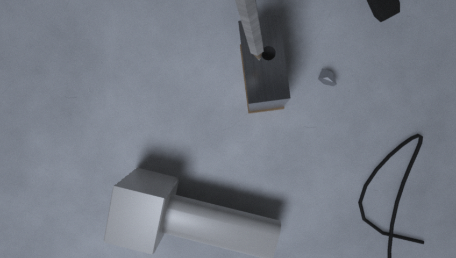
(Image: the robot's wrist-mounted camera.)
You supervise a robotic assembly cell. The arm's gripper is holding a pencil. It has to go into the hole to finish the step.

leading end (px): [259, 59]
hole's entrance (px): [268, 53]
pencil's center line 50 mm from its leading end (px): [250, 20]
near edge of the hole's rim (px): [267, 60]
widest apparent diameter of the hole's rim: 15 px
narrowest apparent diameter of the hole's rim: 14 px
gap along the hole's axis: 10.5 mm
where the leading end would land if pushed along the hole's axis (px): [258, 64]
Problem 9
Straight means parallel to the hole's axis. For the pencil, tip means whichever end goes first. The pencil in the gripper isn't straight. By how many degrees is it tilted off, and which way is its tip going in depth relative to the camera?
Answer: 2°, tip toward the camera
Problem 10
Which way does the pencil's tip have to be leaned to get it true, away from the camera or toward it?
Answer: Away
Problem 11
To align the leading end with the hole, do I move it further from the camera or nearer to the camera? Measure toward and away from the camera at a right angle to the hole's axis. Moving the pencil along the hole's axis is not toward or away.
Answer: further
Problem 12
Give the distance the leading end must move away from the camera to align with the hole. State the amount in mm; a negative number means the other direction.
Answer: 7.5
